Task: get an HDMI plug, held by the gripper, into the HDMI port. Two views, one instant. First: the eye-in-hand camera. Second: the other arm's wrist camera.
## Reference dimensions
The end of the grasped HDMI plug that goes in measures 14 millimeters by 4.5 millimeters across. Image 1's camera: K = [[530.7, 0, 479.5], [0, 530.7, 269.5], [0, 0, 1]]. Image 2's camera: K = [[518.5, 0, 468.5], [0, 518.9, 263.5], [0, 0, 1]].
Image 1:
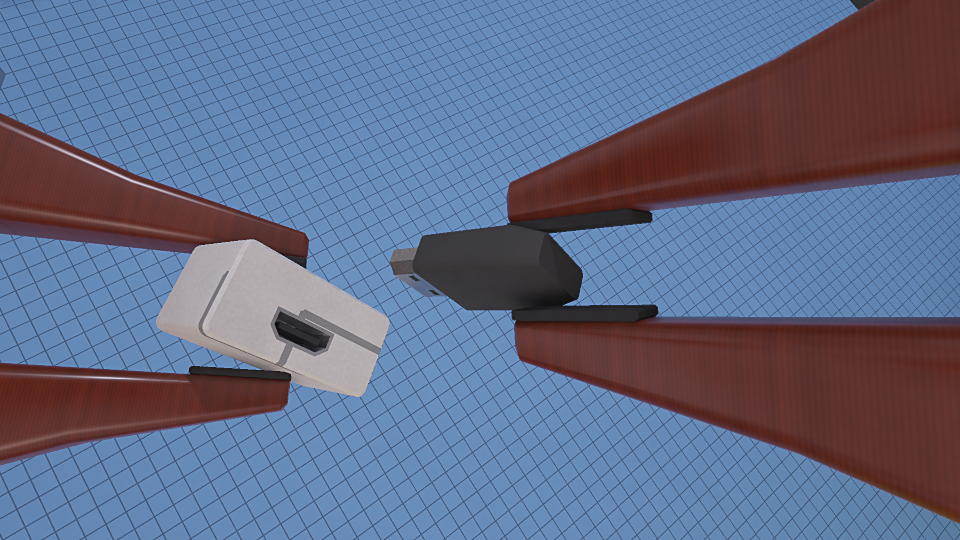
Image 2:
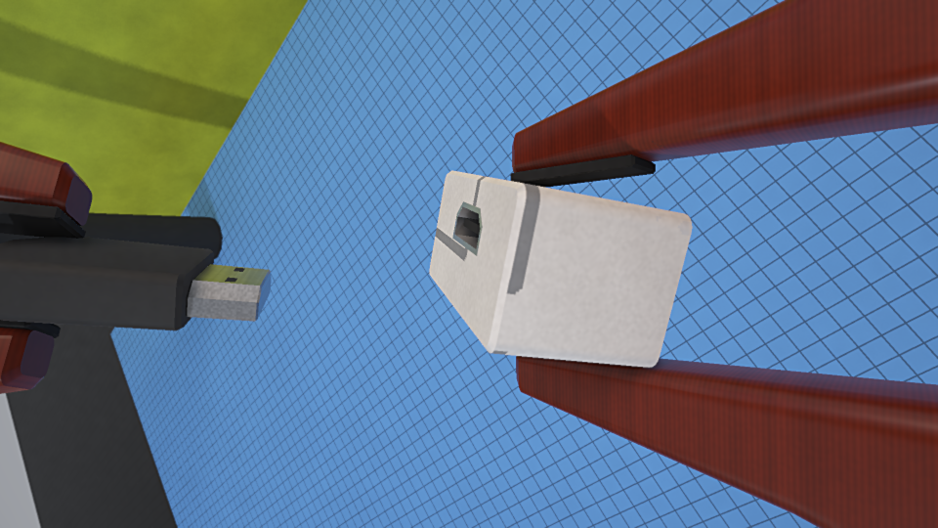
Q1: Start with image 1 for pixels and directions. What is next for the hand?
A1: Move the HDMI plug 13 mm toward the bottom of the picture and 6 mm toward the viewer. Then guide it straight in.
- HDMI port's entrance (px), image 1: (301, 334)
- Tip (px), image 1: (412, 276)
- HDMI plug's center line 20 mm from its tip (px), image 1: (491, 271)
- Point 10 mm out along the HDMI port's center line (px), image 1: (328, 336)
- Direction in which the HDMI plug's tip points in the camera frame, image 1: [-0.79, 0.05, 0.62]
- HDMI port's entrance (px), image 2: (467, 225)
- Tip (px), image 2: (265, 291)
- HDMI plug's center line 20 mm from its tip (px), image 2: (112, 279)
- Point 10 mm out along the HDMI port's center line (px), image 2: (405, 215)
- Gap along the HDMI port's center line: 29 mm
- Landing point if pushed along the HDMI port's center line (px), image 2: (450, 312)
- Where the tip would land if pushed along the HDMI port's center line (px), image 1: (329, 278)
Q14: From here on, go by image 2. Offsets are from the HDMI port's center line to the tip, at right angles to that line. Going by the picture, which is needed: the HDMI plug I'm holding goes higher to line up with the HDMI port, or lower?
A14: higher
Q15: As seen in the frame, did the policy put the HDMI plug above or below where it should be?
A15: Below
